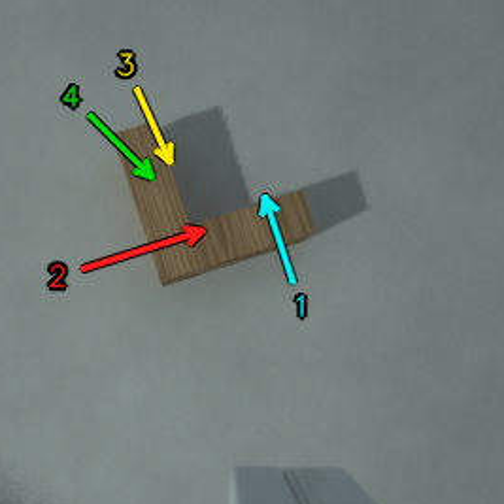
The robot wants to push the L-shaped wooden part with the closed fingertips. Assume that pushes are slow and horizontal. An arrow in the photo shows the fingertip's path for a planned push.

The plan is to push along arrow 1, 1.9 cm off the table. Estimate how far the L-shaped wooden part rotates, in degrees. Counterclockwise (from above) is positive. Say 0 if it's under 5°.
33
